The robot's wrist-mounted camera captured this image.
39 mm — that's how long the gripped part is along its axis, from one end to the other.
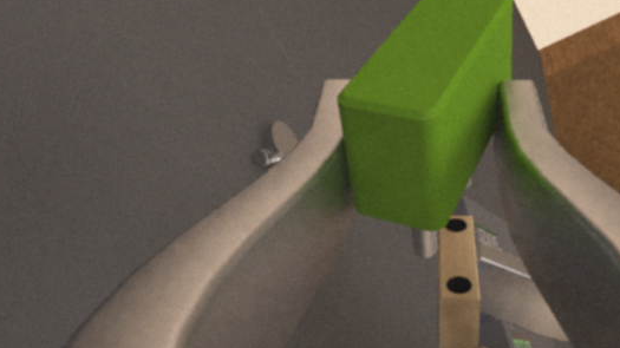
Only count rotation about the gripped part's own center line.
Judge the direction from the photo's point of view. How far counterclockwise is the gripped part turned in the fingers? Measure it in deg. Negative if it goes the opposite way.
-22
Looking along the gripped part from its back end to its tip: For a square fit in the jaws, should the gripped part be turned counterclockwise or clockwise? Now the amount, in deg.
22° counterclockwise
